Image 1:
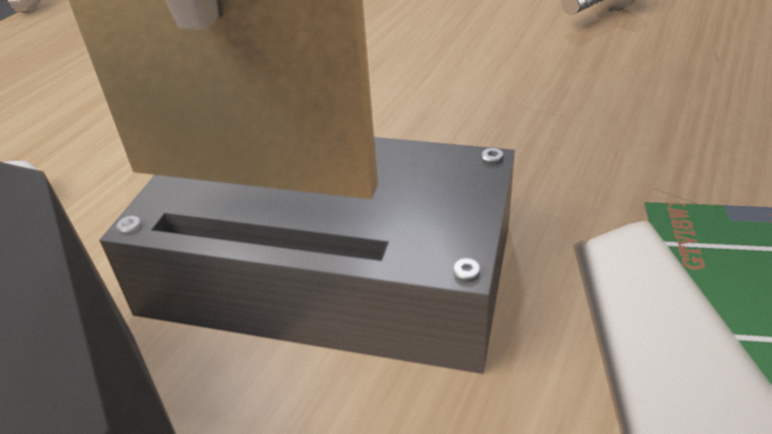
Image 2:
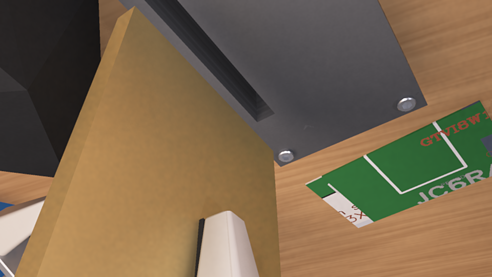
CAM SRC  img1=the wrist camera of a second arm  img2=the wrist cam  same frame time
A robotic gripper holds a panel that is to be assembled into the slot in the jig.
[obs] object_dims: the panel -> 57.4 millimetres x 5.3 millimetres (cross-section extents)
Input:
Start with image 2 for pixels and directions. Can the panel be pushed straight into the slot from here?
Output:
Yes. It's lined up and straight, so push it straight in.
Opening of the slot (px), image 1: [266, 235]
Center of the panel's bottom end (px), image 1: [252, 179]
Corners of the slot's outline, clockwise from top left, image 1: [164, 212], [389, 241], [382, 261], [150, 230]
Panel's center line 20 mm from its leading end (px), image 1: [233, 101]
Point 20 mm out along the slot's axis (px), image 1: [251, 168]
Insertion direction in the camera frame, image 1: [0.06, 0.77, 0.64]
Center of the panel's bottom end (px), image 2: [207, 94]
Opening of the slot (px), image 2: [211, 57]
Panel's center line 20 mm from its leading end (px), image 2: [201, 151]
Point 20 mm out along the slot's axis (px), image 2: [207, 103]
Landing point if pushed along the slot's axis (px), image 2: [210, 56]
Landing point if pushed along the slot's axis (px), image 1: [265, 235]
